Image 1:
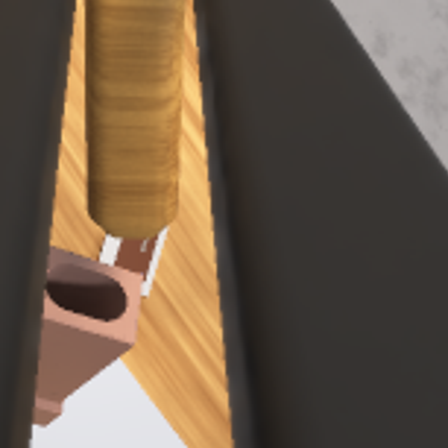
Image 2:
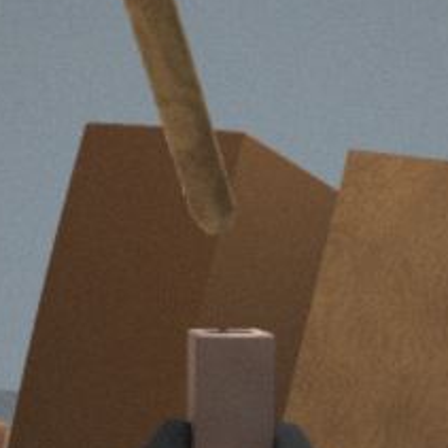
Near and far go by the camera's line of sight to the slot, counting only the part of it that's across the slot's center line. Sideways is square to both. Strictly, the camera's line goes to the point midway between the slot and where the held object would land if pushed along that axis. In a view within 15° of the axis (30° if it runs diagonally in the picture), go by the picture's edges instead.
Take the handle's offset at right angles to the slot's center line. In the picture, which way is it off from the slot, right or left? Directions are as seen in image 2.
left
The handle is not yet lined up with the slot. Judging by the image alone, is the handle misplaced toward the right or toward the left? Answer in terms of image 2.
Toward the left
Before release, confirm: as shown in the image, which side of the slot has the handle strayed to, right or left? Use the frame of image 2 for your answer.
Left
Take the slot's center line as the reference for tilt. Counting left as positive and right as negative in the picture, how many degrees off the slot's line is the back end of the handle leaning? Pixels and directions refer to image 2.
16°
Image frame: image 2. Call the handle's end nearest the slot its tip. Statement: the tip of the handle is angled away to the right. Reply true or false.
true
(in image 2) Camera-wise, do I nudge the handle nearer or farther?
farther
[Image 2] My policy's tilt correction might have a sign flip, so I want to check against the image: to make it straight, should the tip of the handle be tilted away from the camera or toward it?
The tip should be tilted toward the camera.
